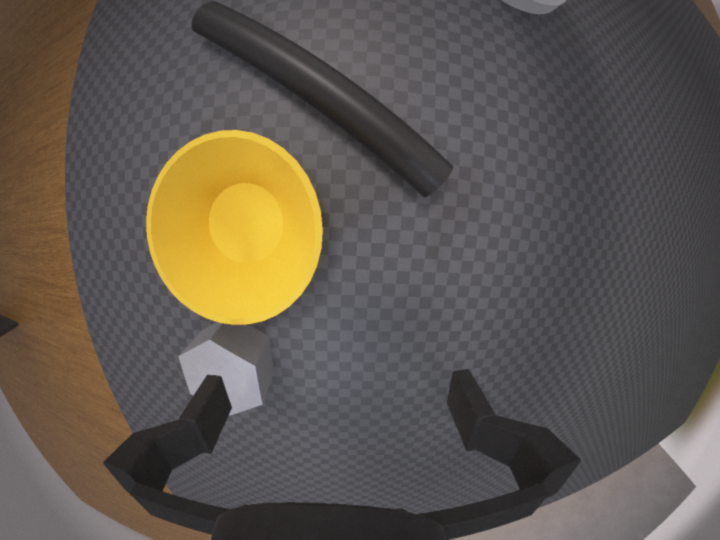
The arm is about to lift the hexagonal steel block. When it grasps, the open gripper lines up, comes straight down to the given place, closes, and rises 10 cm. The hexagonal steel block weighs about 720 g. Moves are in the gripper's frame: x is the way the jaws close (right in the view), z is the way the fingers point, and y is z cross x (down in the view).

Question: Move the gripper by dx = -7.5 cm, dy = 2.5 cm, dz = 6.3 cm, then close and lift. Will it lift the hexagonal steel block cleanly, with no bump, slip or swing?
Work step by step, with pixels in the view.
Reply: Open fingertips: (178, 355) and (307, 361)
Their height above the table: 1.0 cm
Way in: clear.
The fingers overlap it by 2.6 cm from their tips.
Width at the pads: 5.4 cm
Once gripped, the pads press on it head-on.
Weight: about 720 g
Center of mass: (228, 365), 0.0 cm horizontally from the middle of where it's gripped
The pads can hold that.
Answer: Yes

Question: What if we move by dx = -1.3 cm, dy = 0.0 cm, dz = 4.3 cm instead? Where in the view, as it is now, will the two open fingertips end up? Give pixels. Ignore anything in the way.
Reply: (232, 345) and (405, 343)

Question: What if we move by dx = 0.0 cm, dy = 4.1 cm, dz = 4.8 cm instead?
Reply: (266, 393) and (419, 389)

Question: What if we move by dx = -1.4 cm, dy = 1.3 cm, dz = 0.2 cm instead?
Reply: (211, 407) and (416, 409)

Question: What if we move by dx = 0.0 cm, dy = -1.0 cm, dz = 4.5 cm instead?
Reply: (250, 329) and (427, 324)

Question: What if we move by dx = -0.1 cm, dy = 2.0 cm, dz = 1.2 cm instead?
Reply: (242, 406) and (435, 403)

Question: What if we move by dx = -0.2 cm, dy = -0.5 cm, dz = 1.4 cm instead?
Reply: (231, 367) and (437, 362)
